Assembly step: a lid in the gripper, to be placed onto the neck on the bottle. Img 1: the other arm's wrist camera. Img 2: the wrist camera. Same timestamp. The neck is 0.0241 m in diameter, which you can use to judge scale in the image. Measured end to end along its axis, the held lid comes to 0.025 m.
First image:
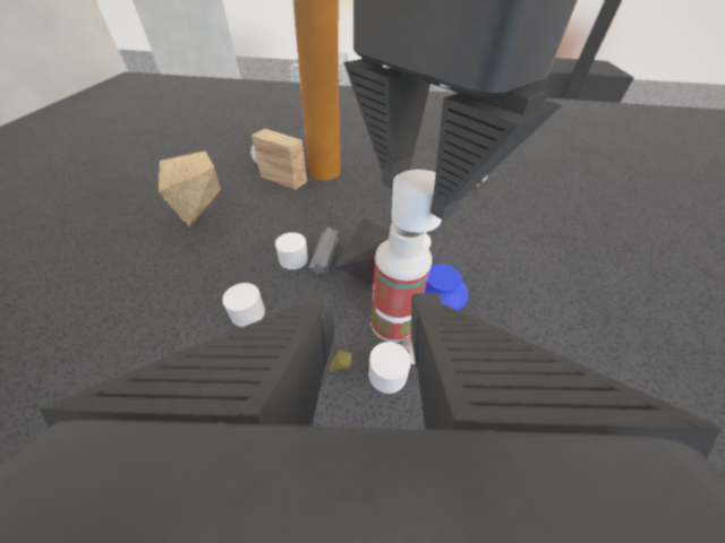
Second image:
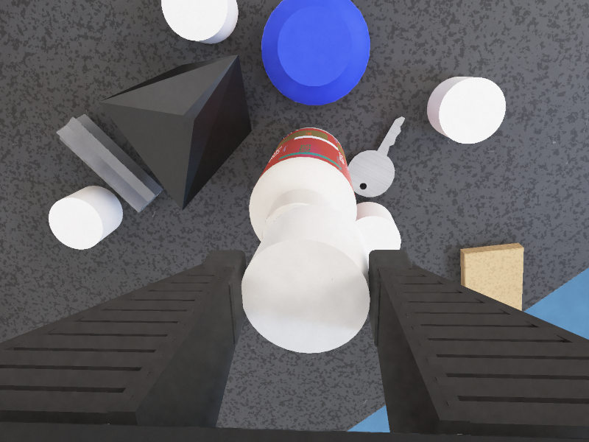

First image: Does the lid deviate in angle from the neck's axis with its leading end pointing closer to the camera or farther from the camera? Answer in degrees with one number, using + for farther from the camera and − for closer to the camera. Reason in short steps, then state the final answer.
If it were straight, the lid would be seen about 54° from end-on
It's seen about 57° from end-on
Its rear end leans 57 - 54 = 3° farther from the camera, so its leading end points closer to the camera
Answer: -3
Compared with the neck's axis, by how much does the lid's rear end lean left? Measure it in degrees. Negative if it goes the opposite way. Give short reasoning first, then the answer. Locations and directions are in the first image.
Leading end at (416, 218)
20 mm back along its center line: (419, 190)
If it were straight, that would be at (421, 191)
The difference has a component of 2.0 px left
At about 1.7 px/mm, that's 2.0 / 1.7 = 1.2 mm
Its rear end leans asin(1.2 / 20) = 3° that way, so its leading end points right
Answer: 3
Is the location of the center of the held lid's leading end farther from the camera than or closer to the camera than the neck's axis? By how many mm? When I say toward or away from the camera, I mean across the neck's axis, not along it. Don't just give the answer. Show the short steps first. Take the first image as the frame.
The first image: leading end at (416, 218), neck at (408, 228)
The second image: leading end at (314, 254), neck at (298, 239)
Let g be the gap along the axis, d the offset away from the first image's camera, and s the offset to the right in the first image
s ≈ 3.9 mm
In the first image it looks 6.8 mm out along the axis: 0.79 g + 0.61 d - 0.01 s = 6.8
In the second image it looks 3.9 mm out along the axis: 0.39 g - 0.63 d - 0.67 s = 3.9
Solving: g = 11.3 mm, d = -3.4 mm
Answer: closer, 3.4 mm
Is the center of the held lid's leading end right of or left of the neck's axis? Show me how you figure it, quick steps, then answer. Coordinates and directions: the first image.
Leading end at (416, 218), neck at (408, 228)
Gap along the axis ≈ 11.3 mm
Pushed straight on, it lands at (413, 232)
Its miss has a component of 5.9 px right
Scale that way ≈ 1.5 px/mm
Offset = 5.9 / 1.5 = 3.9 mm
Answer: right
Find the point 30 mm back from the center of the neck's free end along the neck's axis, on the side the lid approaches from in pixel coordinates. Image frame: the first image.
(414, 189)
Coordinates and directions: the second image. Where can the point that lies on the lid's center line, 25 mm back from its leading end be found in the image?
(304, 298)
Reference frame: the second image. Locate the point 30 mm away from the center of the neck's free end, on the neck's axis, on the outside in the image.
(292, 284)
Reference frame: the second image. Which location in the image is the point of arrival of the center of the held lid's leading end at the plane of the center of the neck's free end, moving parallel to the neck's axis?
(314, 239)
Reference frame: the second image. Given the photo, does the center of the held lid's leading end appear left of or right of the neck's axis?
right
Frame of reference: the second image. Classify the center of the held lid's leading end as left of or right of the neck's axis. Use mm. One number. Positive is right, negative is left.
5.2
